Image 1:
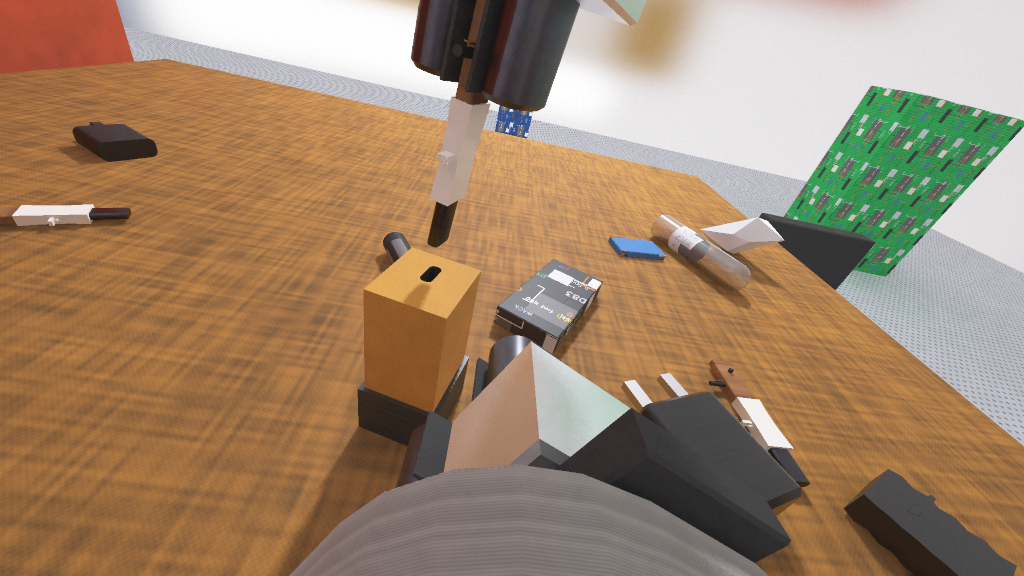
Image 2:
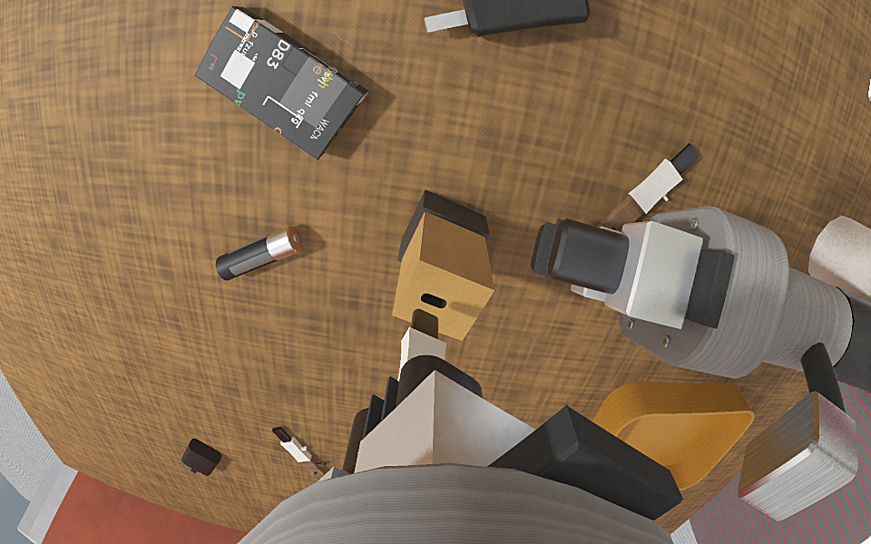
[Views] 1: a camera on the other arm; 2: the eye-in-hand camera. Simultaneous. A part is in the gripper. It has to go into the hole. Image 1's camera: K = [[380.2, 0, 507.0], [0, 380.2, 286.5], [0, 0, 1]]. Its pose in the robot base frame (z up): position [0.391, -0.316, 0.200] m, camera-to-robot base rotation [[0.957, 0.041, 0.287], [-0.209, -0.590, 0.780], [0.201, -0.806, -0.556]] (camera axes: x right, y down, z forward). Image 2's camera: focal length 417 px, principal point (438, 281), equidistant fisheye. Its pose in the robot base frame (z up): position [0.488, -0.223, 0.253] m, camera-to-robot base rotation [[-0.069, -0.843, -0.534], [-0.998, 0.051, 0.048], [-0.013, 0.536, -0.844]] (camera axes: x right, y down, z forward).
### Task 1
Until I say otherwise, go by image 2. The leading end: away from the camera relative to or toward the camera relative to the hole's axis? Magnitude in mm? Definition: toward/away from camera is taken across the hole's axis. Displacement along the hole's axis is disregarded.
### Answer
Toward, 0.9 mm

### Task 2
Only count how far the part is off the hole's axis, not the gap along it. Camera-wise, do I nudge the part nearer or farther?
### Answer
farther

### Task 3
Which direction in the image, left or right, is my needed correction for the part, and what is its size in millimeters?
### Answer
Right, 2.5 mm

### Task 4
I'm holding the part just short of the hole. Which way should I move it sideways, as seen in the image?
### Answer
Right.

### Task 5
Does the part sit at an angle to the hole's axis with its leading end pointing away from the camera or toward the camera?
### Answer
Away

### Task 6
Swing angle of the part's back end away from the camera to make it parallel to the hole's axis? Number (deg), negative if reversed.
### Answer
6

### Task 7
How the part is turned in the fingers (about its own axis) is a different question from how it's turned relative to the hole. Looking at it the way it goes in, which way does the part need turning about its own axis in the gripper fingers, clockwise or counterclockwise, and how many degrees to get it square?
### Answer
10° clockwise

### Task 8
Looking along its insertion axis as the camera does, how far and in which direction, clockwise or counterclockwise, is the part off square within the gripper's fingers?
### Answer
It's 10° counterclockwise off square in the fingers.
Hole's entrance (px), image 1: (430, 273)
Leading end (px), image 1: (437, 241)
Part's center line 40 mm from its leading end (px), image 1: (470, 106)
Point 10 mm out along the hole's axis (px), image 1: (433, 246)
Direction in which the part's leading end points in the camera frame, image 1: [-0.31, 0.79, 0.53]
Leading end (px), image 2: (425, 316)
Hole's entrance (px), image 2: (433, 300)
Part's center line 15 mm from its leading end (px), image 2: (423, 342)
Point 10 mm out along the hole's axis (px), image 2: (433, 317)
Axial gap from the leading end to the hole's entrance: 10.8 mm
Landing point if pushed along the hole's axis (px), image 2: (426, 298)
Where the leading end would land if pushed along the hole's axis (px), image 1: (434, 269)

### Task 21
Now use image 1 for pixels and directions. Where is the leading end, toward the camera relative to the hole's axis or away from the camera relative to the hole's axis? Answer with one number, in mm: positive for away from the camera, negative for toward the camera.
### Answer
2.5

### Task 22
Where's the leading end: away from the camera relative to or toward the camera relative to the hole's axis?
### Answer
Away

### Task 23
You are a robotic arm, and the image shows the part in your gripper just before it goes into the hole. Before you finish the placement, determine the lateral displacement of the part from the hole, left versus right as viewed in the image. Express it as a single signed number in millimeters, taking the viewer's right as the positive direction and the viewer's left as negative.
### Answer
+0.9 mm

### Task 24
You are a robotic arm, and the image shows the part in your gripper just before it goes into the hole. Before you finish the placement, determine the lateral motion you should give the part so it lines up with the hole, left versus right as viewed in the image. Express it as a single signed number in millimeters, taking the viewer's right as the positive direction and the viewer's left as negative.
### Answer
-0.9 mm

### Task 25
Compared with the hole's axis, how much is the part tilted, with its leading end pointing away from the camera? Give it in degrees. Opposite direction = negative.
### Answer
0
